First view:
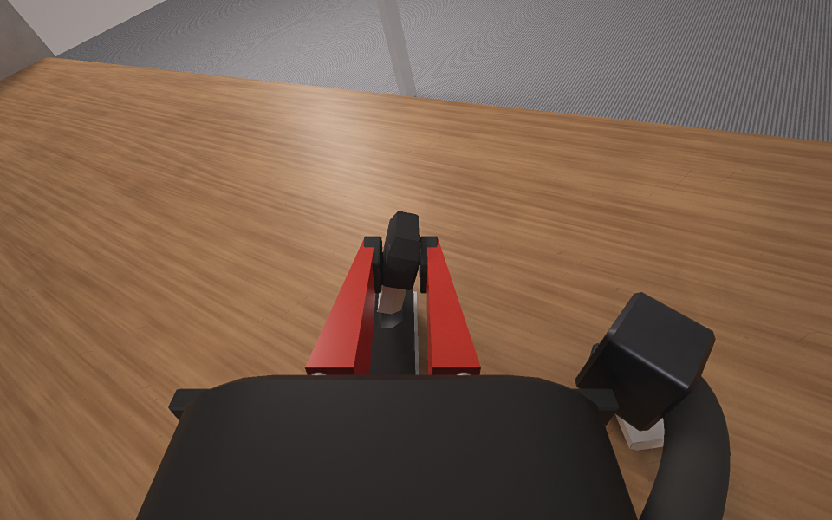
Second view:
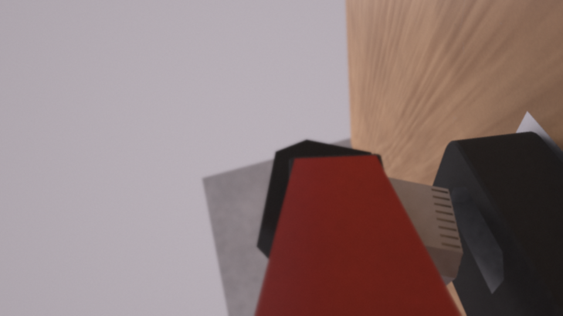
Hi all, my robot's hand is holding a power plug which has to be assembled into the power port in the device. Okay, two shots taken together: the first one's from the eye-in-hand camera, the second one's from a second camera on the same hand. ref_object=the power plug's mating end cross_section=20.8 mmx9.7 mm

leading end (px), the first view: (389, 297)
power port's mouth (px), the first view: (390, 306)
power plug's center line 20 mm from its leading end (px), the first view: (399, 260)
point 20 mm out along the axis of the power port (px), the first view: (388, 277)
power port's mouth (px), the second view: (474, 231)
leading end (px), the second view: (444, 231)
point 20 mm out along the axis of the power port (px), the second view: (375, 243)
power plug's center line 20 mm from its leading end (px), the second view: (347, 212)
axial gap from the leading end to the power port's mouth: 5.7 mm
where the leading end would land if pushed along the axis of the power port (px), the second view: (472, 228)
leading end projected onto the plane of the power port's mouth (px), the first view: (390, 304)
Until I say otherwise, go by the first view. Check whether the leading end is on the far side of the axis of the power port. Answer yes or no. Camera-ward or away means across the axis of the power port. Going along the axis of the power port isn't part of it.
yes
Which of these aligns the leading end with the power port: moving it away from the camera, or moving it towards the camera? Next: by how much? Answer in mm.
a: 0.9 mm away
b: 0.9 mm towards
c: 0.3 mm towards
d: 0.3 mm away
b
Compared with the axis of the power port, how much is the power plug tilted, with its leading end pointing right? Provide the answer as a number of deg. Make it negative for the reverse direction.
-14
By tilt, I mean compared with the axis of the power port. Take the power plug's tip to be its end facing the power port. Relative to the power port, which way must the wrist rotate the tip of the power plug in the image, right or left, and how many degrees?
Right, 14 degrees
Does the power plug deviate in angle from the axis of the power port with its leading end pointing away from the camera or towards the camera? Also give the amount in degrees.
11° towards
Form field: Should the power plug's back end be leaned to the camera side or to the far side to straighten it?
The back end should be leaned 11° to the camera side.
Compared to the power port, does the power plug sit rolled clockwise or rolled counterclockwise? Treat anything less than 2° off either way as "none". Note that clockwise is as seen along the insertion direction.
none
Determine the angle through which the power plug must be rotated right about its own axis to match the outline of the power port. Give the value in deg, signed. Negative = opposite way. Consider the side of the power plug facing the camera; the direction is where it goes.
1
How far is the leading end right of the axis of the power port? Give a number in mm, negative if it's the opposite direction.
-0.1
